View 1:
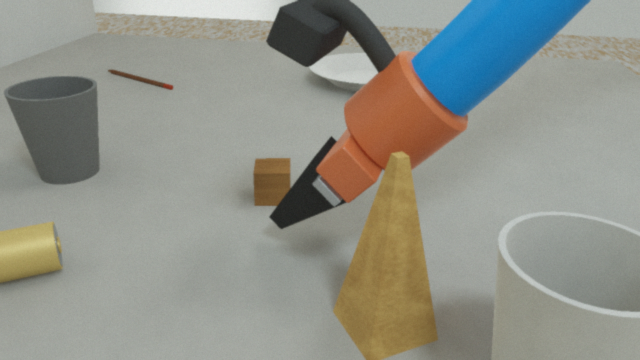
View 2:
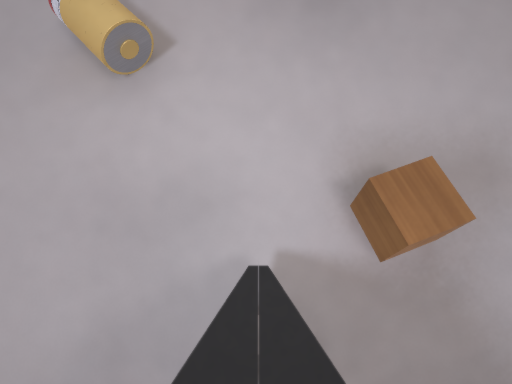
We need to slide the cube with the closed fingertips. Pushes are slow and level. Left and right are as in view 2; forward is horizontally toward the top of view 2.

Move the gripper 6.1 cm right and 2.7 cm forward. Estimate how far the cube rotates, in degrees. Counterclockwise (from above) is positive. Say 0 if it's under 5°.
0

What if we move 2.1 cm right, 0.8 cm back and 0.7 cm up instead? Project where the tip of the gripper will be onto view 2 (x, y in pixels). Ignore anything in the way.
(316, 297)

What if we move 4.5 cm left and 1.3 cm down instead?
(154, 283)
